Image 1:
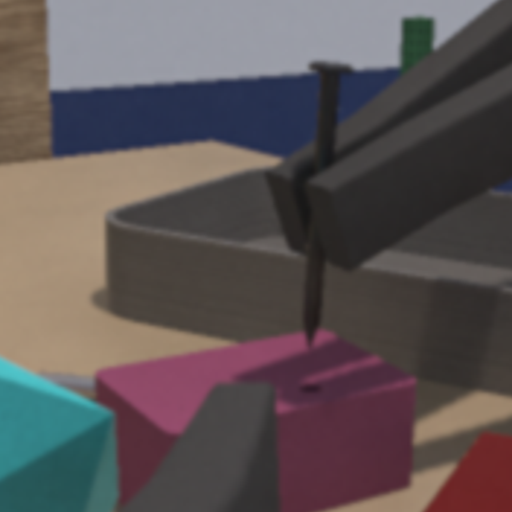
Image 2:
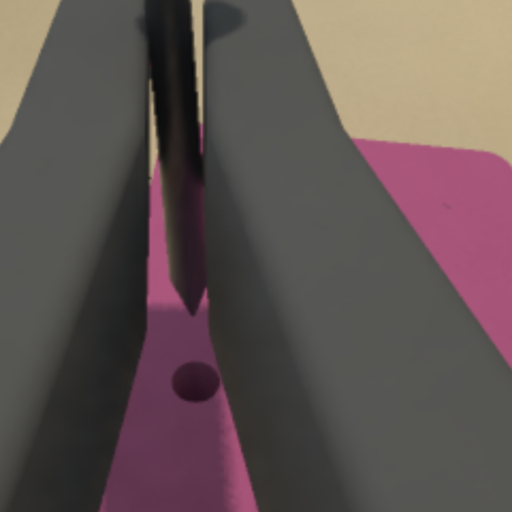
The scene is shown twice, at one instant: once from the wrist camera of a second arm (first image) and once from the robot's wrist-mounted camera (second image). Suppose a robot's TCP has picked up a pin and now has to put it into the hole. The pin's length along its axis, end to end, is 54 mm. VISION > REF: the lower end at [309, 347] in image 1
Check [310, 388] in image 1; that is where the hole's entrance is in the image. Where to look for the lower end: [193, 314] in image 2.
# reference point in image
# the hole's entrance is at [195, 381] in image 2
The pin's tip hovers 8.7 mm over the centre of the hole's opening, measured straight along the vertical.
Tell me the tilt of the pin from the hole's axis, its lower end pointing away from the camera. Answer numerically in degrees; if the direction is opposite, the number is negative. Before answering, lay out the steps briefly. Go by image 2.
If it were straight, the pin would be seen about 38° from end-on
It's seen about 37° from end-on
Its top leans 38 - 37 = 1° toward the camera, so its lower end points away from the camera
Answer: 1
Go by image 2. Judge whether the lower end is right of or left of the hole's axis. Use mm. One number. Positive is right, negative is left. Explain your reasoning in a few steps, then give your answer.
Lower end at [193, 314], hole at [195, 381]
Gap along the axis ≈ 8.7 mm
Pushed straight in, it lands at [192, 374]
Its miss has a component of 2.8 px left
Scale that way ≈ 10.78 px/mm
Offset = 2.8 / 10.78 = 0.3 mm
Answer: -0.3
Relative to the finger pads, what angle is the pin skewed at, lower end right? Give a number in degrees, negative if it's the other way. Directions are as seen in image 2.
3
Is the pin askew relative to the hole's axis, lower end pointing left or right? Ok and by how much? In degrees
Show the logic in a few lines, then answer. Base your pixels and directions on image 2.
Lower end at [193, 314]
30 mm back along its center line: [173, 78]
If it were straight, that would be at [193, 71]
The difference has a component of 19.7 px left
At about 12.49 px/mm, that's 19.7 / 12.49 = 1.6 mm
Its top leans asin(1.6 / 30) = 3° that way, so its lower end points right
Answer: 3 degrees right
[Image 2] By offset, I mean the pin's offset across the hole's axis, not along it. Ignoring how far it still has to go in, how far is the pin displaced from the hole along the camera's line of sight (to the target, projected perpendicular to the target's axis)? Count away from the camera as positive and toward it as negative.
+0.8 mm
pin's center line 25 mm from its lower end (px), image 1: [319, 221]
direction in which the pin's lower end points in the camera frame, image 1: [-0.10, 0.96, 0.27]
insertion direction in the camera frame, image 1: [-0.05, 0.97, 0.25]
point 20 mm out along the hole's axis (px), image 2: [196, 236]
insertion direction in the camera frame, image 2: [0.00, 0.82, 0.57]
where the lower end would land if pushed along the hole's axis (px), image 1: [308, 389]
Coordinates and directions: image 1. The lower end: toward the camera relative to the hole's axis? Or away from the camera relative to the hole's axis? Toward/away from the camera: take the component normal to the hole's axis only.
toward
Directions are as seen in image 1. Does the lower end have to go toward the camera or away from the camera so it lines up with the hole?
away
